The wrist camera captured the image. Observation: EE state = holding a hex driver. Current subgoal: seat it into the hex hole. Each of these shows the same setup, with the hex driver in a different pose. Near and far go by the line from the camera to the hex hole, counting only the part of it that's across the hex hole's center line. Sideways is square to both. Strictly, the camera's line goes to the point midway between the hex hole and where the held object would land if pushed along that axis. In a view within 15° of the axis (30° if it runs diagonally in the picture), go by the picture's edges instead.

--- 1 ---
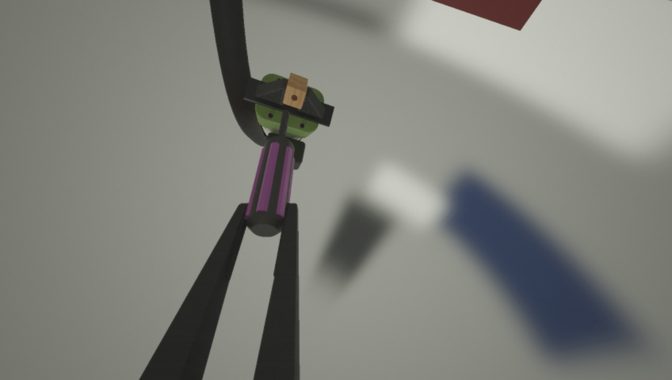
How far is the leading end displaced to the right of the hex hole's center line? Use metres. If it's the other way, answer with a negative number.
-0.0037
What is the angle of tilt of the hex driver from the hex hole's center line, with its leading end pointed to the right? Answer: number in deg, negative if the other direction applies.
-2
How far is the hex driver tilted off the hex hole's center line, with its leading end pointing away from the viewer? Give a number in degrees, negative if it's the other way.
-2
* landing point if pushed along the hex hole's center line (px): (289, 96)
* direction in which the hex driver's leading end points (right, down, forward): [-0.03, -0.77, 0.64]

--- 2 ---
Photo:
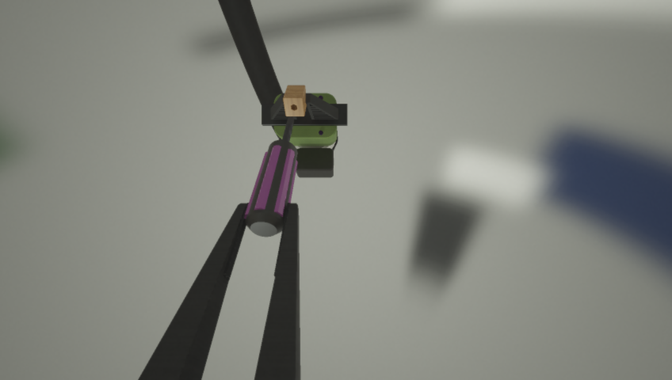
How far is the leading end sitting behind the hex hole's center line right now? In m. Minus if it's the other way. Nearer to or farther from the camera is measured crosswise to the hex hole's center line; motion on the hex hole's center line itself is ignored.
0.0000
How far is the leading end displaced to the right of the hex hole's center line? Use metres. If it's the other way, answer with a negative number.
0.0000
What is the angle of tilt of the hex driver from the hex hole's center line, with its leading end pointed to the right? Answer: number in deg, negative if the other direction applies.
0
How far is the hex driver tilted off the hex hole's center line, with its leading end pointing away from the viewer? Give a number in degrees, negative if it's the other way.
0
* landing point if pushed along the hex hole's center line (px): (294, 107)
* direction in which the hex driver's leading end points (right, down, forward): [0.00, -0.72, 0.69]

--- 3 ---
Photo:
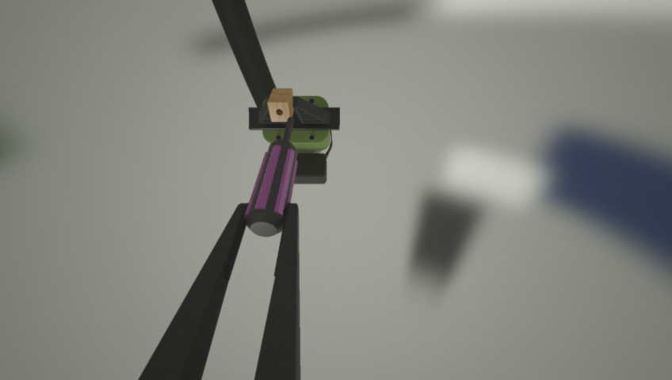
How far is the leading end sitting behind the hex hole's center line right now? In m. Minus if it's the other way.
0.0009
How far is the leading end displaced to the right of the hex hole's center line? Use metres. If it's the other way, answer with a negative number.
0.0094
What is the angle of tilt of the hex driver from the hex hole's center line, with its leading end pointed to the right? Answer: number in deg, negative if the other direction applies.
0
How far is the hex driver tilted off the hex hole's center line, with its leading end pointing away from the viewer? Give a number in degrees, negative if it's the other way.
0
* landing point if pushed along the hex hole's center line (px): (291, 117)
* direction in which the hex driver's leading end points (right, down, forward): [0.00, -0.72, 0.69]

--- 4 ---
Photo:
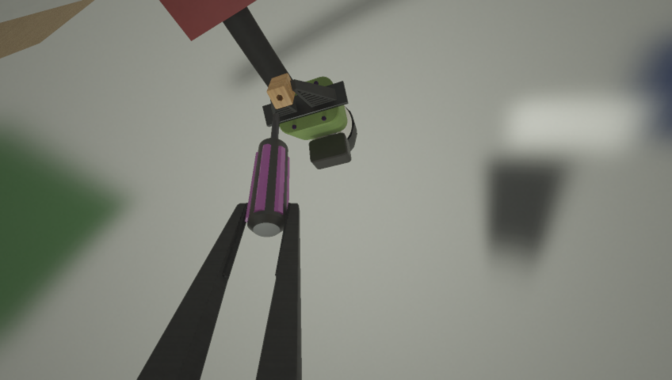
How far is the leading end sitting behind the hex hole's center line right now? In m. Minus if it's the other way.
0.0021
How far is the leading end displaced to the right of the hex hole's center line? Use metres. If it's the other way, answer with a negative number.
0.0015
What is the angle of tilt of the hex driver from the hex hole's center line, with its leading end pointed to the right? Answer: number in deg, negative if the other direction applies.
-6
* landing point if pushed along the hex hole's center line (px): (280, 100)
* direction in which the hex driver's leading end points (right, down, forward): [-0.11, -0.75, 0.65]

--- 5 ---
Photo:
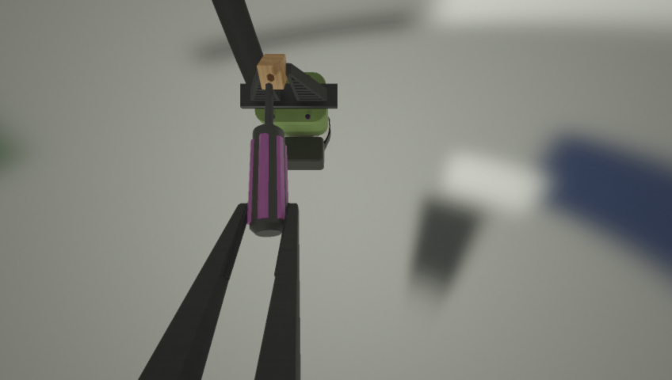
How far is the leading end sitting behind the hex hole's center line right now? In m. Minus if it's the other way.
0.0012
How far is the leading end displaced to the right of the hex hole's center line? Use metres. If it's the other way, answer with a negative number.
0.0012
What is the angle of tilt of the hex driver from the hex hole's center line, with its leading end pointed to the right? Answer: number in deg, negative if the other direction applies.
-17
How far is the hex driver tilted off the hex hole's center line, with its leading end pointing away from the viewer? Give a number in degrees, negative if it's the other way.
-13
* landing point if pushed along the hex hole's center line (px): (271, 80)
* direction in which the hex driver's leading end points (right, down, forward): [-0.11, -0.91, 0.41]

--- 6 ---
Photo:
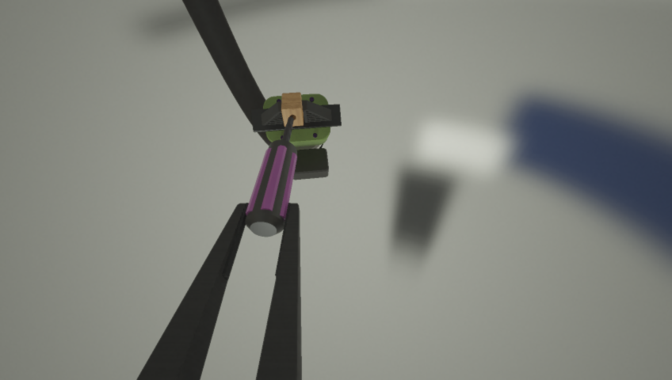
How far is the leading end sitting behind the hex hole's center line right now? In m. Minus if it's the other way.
-0.0034
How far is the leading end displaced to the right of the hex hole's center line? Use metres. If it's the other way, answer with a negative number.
-0.0014
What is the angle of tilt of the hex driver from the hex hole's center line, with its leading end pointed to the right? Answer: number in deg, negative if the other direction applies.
8
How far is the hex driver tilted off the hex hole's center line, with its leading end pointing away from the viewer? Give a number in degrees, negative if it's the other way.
3
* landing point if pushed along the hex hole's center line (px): (290, 113)
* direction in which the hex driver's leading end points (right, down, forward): [0.00, -0.72, 0.69]

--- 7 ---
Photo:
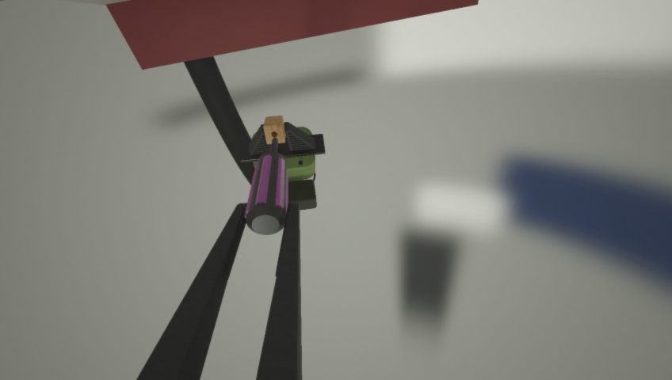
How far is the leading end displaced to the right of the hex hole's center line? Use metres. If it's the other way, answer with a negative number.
0.0011
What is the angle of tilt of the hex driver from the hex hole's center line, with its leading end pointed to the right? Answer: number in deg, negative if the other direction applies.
0
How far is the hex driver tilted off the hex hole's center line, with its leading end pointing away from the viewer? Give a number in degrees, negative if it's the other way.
0
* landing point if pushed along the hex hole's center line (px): (275, 134)
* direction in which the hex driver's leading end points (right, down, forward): [-0.16, -0.56, 0.81]

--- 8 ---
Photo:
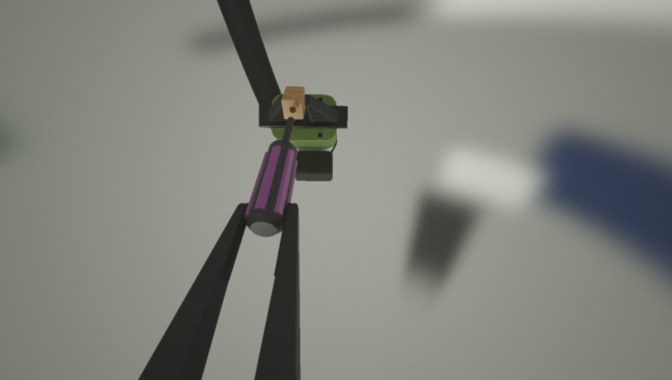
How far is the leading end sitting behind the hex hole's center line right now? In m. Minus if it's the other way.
0.0027
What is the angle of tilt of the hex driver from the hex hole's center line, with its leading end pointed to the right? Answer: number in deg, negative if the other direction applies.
0
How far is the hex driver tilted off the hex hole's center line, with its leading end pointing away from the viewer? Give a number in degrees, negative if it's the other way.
0
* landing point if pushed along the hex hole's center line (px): (292, 113)
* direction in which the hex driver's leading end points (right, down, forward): [0.00, -0.72, 0.69]
